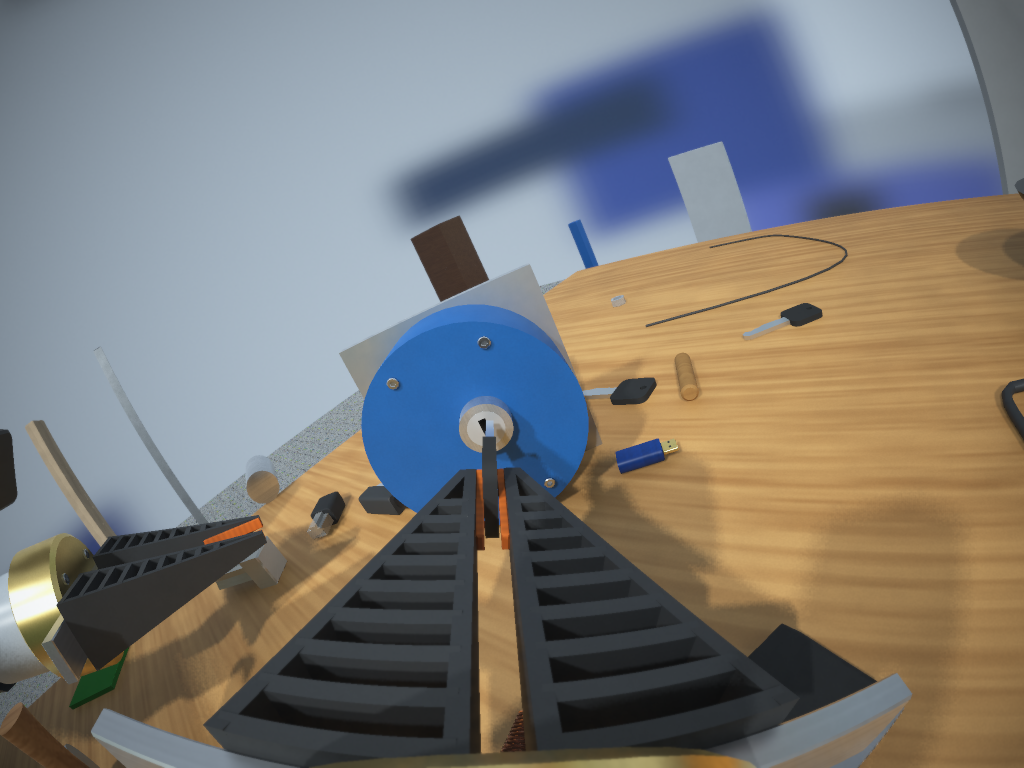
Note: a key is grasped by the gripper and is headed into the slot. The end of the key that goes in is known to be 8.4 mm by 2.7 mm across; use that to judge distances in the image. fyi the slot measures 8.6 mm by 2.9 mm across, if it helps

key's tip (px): [490, 428]
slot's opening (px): [486, 429]
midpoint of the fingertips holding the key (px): [490, 475]
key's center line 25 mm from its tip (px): [490, 457]
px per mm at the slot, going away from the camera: 2.4
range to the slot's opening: 17.2 cm
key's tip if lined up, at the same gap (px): [486, 433]
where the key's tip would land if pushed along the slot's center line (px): [489, 424]
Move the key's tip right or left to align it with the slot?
left
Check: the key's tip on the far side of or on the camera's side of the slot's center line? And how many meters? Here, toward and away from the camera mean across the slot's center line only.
0.002 m to the camera's side
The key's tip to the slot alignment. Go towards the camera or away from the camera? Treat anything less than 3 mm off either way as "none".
none
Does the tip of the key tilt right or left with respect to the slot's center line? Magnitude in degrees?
1° right
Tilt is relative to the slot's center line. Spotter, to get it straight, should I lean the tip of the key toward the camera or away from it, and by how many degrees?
Toward the camera, 4°
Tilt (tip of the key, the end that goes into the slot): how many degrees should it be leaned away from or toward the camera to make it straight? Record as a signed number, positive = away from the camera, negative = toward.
-4°
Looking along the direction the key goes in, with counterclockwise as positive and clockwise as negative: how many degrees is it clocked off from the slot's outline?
-22°
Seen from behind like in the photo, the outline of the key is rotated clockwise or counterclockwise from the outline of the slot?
clockwise
